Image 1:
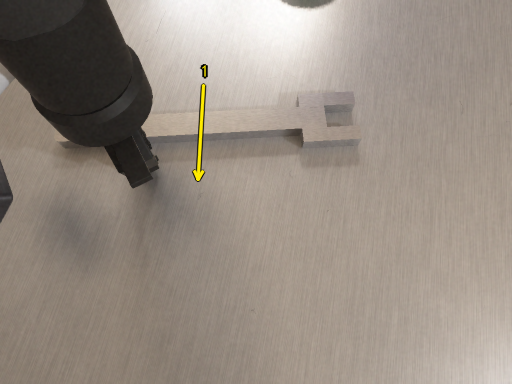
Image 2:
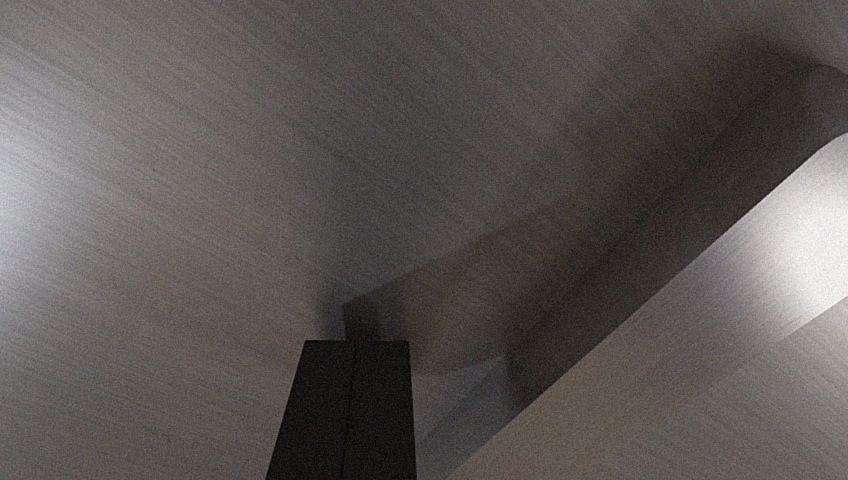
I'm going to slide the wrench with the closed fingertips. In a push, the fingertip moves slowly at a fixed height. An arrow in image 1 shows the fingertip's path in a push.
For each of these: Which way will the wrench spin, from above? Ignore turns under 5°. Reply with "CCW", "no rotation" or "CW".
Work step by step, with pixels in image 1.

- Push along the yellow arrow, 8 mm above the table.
Center of mass: (222, 125)
Path: (203, 85) to (198, 179)
Looking along the push, its line passes 20 mm right of the center of mass.
Pushing on the right turns it counterclockwise.
Answer: CCW
